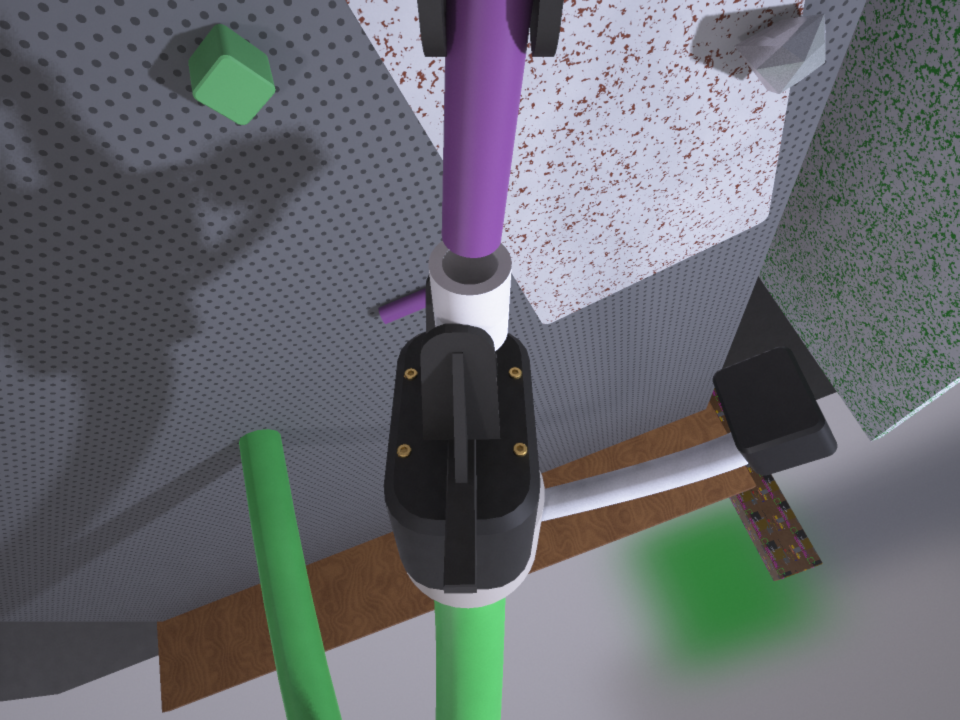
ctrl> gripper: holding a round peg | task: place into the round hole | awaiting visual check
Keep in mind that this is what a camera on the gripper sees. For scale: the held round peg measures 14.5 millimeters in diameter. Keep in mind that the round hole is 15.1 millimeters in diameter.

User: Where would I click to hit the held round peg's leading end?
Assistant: (471, 236)
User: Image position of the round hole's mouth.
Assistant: (470, 262)
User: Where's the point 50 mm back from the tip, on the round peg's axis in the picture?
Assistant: (488, 21)
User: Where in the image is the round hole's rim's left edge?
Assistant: (441, 263)
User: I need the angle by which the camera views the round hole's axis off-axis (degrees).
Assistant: 42°
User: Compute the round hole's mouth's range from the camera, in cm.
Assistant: 15.8 cm
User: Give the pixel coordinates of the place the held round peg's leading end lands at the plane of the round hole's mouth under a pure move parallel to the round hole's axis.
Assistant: (472, 275)
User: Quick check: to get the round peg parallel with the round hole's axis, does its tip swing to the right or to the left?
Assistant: right
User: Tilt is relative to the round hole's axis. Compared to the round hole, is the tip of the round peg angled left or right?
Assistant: Left.
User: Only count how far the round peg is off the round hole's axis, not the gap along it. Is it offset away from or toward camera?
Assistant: Toward
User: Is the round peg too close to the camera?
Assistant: Yes.
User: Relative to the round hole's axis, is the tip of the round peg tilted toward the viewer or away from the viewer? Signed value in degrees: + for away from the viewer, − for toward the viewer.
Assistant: -1
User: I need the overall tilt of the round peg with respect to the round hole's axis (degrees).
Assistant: 4°
